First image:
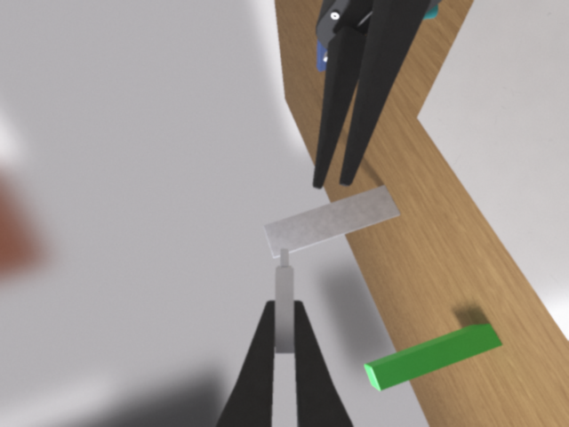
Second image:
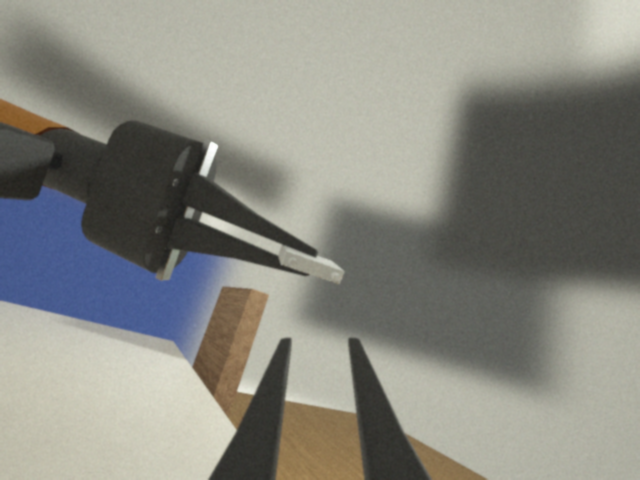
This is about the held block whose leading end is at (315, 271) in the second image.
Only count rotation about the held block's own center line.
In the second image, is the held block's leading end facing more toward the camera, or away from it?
Toward
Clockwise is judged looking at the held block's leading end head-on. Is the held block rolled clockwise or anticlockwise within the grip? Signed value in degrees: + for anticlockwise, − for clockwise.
+0.1
